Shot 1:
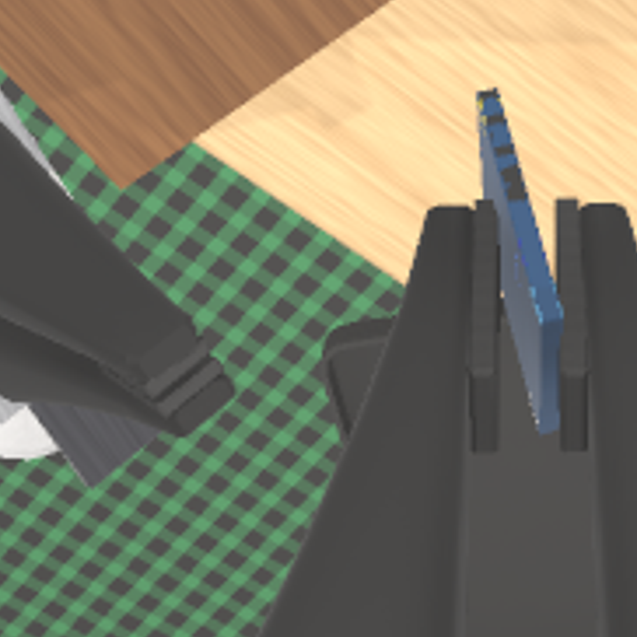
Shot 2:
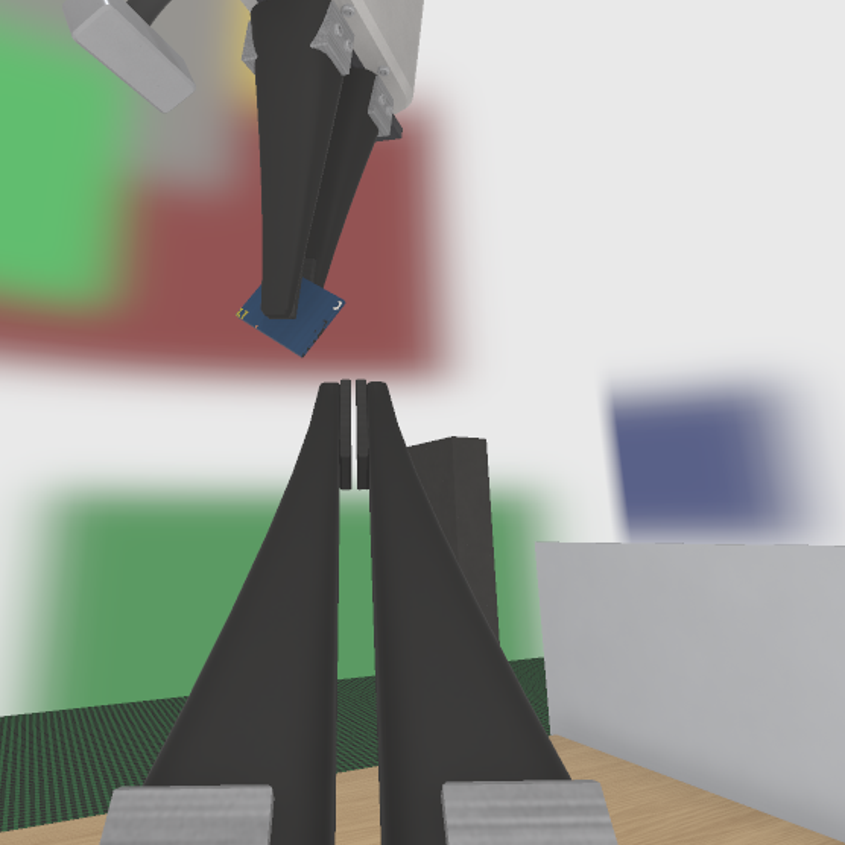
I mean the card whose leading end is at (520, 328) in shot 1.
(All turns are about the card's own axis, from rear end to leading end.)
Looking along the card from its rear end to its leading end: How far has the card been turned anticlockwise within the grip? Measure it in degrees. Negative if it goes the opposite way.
+14
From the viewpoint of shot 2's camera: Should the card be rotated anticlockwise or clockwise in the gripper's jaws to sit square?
anticlockwise
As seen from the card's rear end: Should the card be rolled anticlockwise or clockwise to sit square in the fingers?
clockwise
